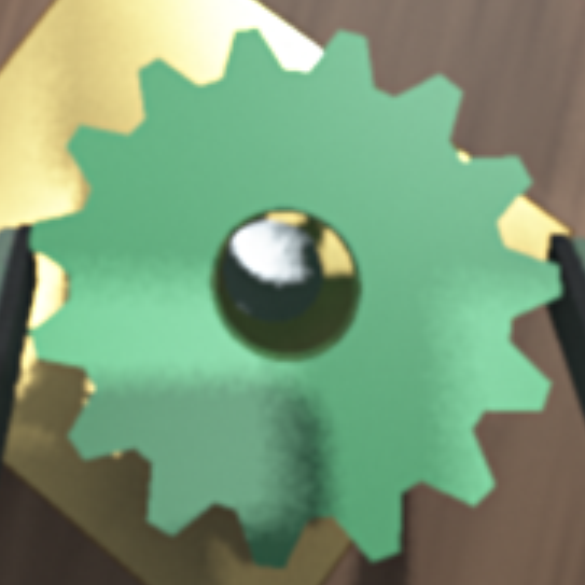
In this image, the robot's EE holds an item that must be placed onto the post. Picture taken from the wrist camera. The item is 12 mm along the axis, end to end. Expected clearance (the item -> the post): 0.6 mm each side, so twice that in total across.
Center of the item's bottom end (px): (284, 282)
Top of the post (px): (273, 270)
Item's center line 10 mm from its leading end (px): (285, 284)
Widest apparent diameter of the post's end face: 102 px
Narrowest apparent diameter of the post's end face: 98 px
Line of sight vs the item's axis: 1°
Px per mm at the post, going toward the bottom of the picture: 7.3
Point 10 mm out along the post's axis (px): (275, 273)

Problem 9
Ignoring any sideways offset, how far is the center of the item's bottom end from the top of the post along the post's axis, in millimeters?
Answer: Unclear when looking along the axis: probably 23 to 43 mm. A look from the side would settle it.
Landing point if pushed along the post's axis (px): (273, 270)
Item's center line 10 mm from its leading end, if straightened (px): (289, 286)
